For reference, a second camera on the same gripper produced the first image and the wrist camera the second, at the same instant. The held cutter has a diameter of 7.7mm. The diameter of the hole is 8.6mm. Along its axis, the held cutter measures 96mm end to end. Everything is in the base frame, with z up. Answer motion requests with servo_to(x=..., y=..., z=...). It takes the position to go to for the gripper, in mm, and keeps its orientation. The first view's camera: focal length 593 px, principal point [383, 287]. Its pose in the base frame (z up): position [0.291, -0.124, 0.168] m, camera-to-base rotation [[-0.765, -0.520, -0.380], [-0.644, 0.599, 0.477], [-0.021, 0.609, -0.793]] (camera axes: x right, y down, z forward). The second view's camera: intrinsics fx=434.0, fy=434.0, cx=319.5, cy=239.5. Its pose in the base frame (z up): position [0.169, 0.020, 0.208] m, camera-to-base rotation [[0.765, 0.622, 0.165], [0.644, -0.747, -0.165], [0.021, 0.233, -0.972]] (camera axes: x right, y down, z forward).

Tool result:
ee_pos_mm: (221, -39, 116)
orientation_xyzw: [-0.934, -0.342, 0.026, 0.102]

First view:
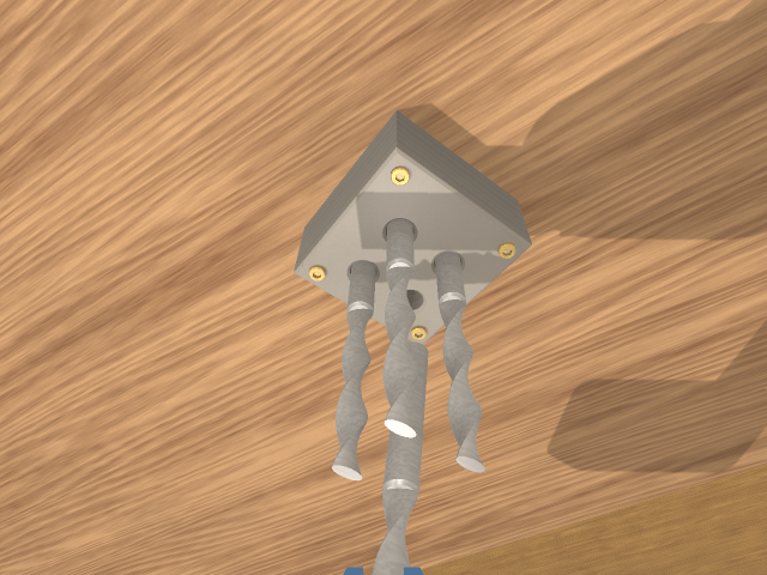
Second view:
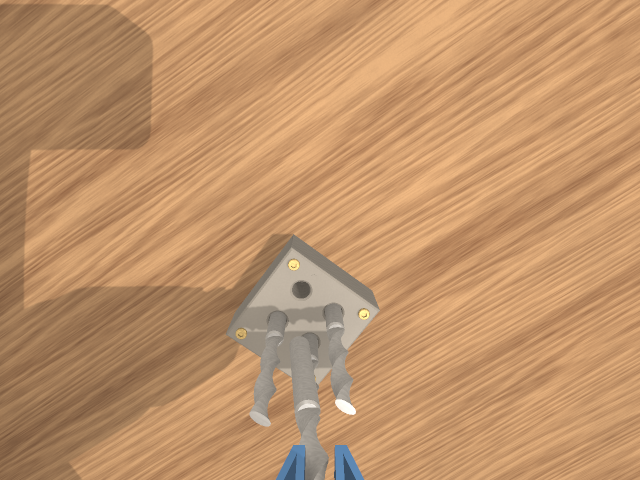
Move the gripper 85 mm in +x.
servo_to(x=306, y=-39, z=116)
